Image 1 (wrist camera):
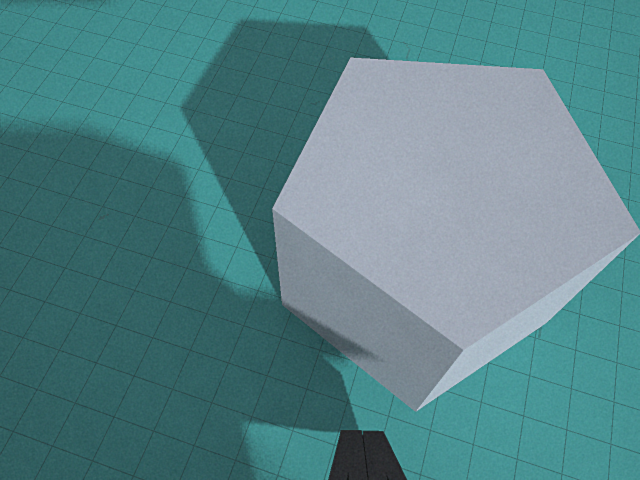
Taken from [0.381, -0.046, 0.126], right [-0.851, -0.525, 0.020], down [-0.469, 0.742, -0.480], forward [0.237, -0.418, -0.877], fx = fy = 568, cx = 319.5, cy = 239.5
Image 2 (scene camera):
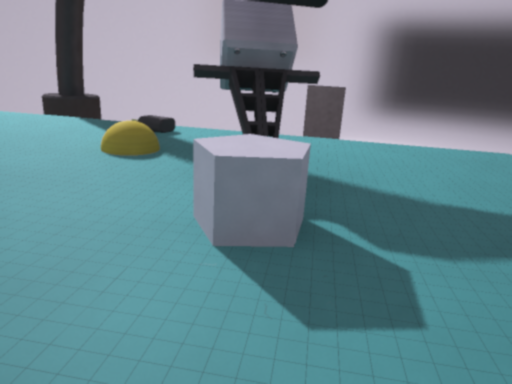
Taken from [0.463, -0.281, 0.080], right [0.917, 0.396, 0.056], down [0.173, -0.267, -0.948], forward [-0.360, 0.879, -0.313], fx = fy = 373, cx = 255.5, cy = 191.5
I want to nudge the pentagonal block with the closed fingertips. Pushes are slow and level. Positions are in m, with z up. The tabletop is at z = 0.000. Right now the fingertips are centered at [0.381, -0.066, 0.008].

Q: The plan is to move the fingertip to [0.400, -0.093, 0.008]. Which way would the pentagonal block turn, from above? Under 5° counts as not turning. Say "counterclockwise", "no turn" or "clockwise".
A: clockwise
